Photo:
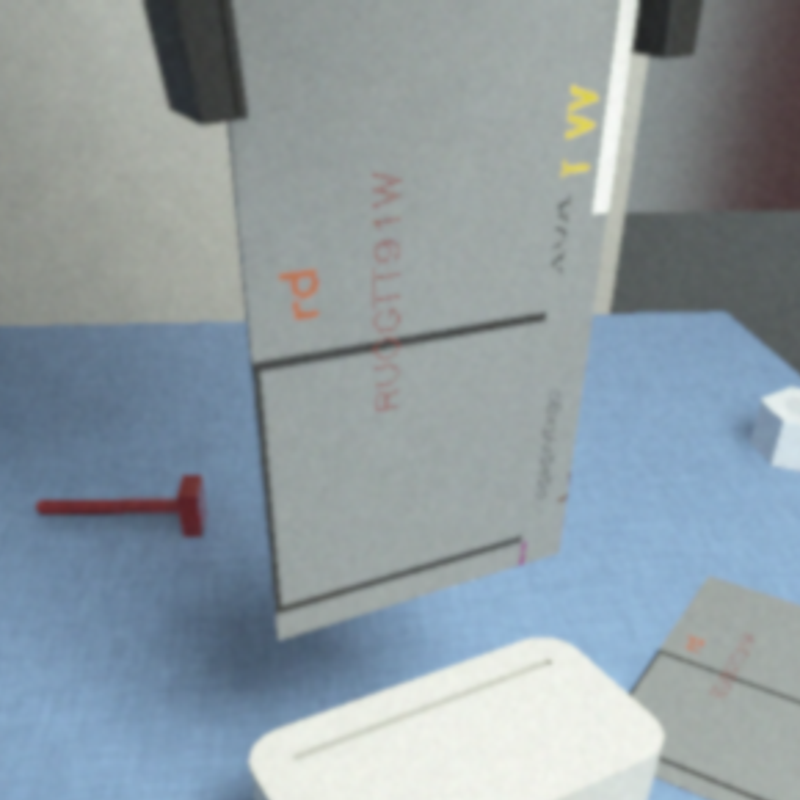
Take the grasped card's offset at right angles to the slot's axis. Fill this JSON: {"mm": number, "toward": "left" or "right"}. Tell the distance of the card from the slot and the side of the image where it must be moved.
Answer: {"mm": 1, "toward": "right"}
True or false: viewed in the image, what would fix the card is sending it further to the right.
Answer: True
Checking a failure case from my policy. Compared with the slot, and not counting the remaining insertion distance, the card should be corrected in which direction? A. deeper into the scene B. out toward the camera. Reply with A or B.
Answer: B
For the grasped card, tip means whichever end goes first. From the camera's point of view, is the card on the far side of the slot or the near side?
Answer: The far side
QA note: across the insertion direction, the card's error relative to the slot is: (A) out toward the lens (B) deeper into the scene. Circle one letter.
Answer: B
